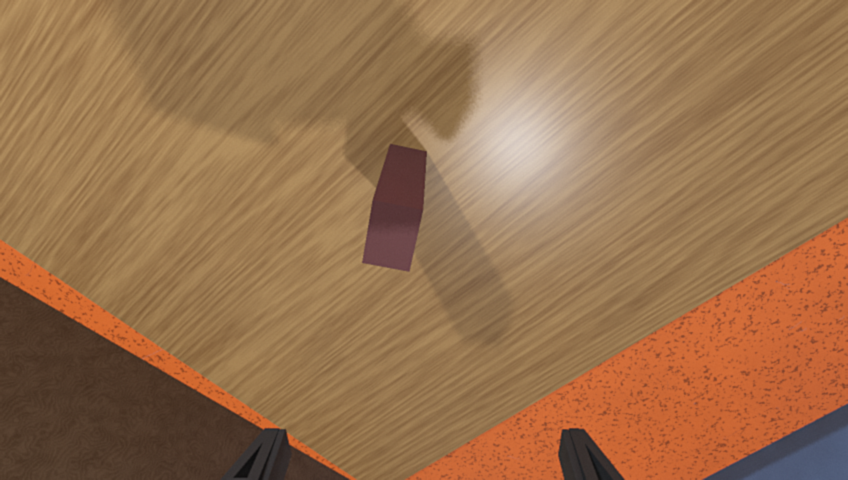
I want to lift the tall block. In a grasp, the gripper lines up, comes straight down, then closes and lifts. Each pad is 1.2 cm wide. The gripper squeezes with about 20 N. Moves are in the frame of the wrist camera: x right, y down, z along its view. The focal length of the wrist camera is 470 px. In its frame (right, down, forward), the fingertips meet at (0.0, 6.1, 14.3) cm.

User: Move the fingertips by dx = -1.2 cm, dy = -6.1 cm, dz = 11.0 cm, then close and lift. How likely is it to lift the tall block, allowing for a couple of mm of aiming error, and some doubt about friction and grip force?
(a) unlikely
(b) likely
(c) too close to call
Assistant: c

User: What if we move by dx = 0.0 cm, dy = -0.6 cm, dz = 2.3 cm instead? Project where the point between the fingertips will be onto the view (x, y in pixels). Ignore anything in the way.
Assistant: (423, 397)

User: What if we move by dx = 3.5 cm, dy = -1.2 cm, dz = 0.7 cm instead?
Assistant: (531, 395)
